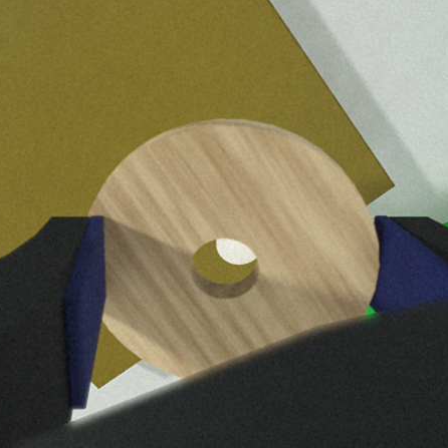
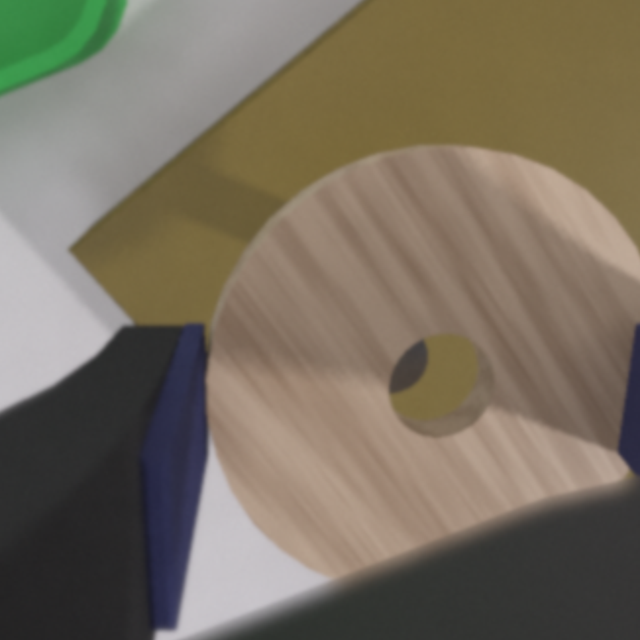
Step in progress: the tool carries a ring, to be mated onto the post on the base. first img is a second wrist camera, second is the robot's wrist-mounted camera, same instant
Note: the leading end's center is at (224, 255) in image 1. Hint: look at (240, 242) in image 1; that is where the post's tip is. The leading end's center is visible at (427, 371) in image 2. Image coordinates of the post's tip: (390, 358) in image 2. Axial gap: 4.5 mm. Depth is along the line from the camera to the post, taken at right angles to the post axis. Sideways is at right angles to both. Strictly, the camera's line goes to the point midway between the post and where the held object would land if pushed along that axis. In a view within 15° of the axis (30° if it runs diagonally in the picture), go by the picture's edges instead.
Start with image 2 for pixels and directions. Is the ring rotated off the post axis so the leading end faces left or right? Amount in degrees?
Left, 8.7°
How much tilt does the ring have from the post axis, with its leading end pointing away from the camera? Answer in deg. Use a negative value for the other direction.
1.1
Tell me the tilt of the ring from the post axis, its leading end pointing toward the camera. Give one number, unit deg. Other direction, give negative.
-1.1
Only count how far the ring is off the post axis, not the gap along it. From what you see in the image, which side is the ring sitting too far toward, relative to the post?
The right
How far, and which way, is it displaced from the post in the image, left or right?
3.2 mm right
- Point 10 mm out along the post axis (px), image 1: (250, 267)
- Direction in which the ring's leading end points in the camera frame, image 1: [0.13, -0.38, 0.91]
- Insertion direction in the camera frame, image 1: [0.00, -0.32, 0.95]
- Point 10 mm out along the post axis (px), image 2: (403, 398)
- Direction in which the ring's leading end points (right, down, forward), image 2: [-0.13, -0.24, 0.96]
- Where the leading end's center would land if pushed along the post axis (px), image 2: (420, 354)
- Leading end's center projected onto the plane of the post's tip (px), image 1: (220, 245)
